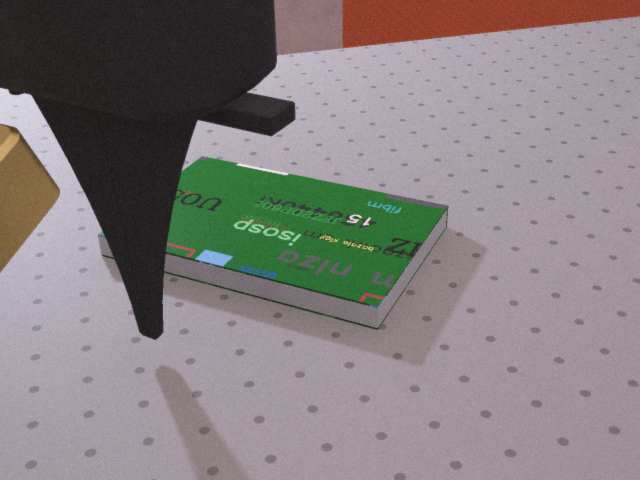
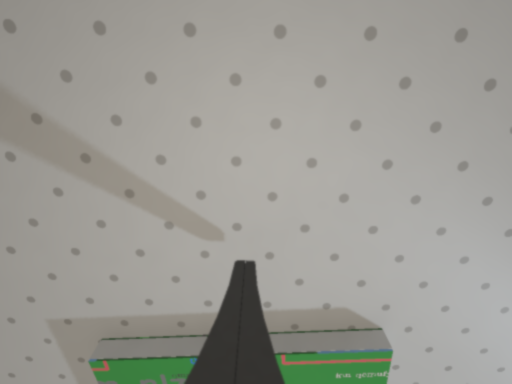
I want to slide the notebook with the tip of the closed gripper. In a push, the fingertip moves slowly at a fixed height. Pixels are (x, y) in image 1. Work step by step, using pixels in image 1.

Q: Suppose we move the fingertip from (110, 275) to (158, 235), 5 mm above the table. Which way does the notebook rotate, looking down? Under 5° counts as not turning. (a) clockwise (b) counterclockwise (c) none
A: Center of mass: (277, 230)
Looking along the push, its line passes 46 mm left of the center of mass.
Pushing on the left turns it clockwise.
Answer: a
